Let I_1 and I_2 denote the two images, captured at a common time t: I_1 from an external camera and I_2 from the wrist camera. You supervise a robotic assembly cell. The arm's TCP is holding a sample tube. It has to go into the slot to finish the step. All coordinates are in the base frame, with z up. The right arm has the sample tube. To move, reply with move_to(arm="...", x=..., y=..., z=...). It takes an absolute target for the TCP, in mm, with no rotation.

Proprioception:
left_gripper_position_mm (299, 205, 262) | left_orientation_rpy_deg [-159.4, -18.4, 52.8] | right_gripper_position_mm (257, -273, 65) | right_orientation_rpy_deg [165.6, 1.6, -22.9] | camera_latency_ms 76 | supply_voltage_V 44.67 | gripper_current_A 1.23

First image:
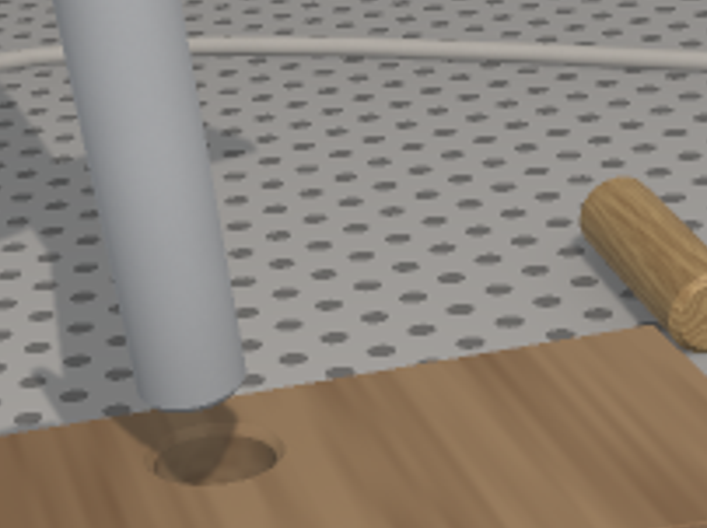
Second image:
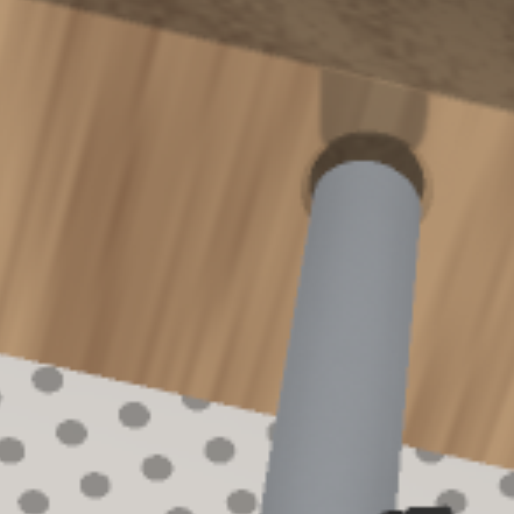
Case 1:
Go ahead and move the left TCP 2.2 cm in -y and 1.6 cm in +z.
move_to(arm="left", x=299, y=183, z=278)

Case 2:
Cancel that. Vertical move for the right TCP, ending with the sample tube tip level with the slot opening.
move_to(arm="right", x=257, y=-273, z=57)
